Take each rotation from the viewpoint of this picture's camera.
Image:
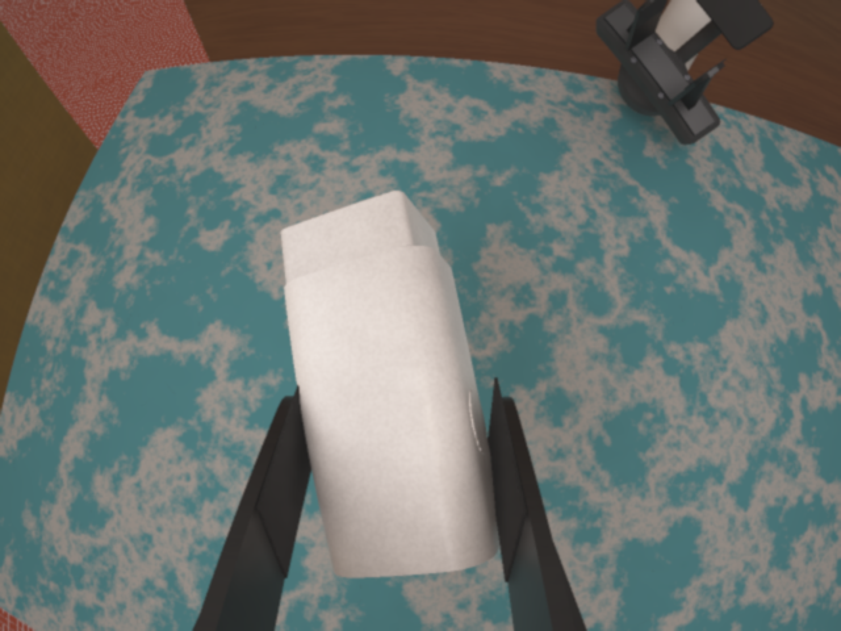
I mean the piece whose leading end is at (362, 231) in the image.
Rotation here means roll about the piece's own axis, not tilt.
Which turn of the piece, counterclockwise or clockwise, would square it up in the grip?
clockwise
